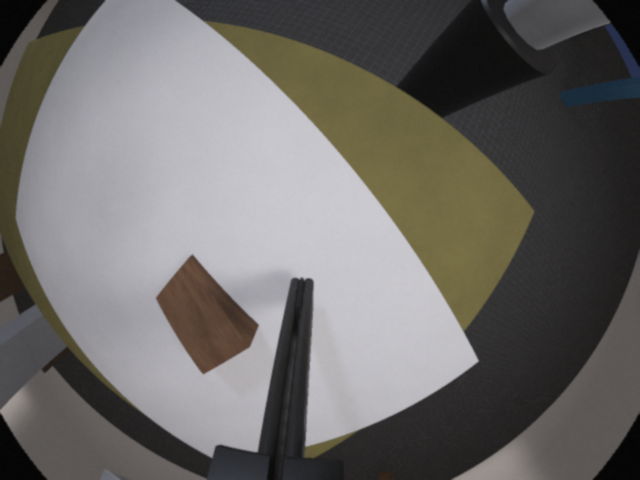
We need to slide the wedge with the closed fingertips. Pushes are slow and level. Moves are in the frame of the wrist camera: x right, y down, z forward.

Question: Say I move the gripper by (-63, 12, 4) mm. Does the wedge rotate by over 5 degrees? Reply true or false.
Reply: true
